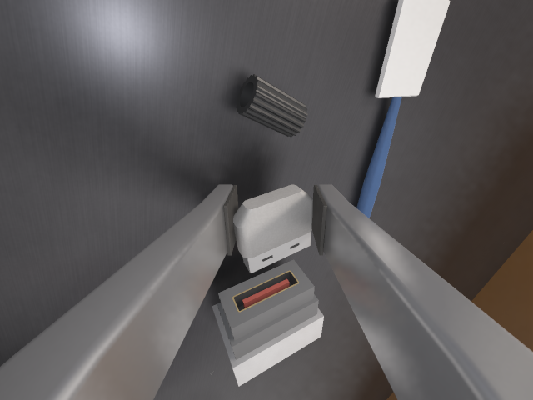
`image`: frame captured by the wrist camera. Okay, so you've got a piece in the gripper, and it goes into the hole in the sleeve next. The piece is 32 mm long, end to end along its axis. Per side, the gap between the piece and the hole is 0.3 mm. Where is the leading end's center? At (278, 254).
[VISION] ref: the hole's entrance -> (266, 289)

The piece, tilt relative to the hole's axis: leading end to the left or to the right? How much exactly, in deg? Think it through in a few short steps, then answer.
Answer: Leading end at (278, 254)
30 mm back along its center line: (273, 201)
If it were straight, that would be at (275, 202)
The difference has a component of 2.0 px to the left
At about 2.48 px/mm, that's 2.0 / 2.48 = 0.8 mm
Its rear end leans asin(0.8 / 30) = 2° that way, so its leading end points to the right
Answer: 2° right
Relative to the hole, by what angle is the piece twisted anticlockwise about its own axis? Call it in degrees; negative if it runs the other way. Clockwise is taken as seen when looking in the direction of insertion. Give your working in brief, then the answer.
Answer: Across its leading end, its midline runs from (246, 268) to (306, 241)
Matched to the hole, that would run from (246, 267) to (306, 241)
So it's rolled about 1° anticlockwise
Answer: 1
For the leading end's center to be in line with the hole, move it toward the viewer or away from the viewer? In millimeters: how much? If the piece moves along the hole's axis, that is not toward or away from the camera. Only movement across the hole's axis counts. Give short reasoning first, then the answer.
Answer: Leading end at (278, 254), hole at (266, 289)
Gap along the axis ≈ 21.3 mm
Pushed straight in, it lands at (279, 282)
Its miss has a component of 6.5 px away from the viewer
Scale that way ≈ 1.66 px/mm
Offset = 6.5 / 1.66 = 3.9 mm
Answer: 3.9 mm toward
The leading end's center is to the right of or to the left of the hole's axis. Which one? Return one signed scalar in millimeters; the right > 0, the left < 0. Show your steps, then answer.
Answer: Leading end at (278, 254), hole at (266, 289)
Gap along the axis ≈ 21.3 mm
Pushed straight in, it lands at (279, 282)
Its miss has a component of 13.5 px to the right
Scale that way ≈ 1.94 px/mm
Offset = 13.5 / 1.94 = 7.0 mm
Answer: 7.0
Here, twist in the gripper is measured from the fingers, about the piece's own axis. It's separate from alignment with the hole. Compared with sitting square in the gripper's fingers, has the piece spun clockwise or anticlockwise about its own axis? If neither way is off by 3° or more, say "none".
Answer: anticlockwise
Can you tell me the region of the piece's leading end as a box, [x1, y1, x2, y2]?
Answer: [243, 236, 310, 274]
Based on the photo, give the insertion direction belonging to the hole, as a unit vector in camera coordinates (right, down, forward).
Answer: [0.04, 0.82, 0.58]
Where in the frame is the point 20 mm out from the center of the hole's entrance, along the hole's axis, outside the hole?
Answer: (263, 263)
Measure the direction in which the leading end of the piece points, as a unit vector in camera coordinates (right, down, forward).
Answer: [0.07, 0.83, 0.55]
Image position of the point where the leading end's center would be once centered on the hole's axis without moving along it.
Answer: (263, 261)
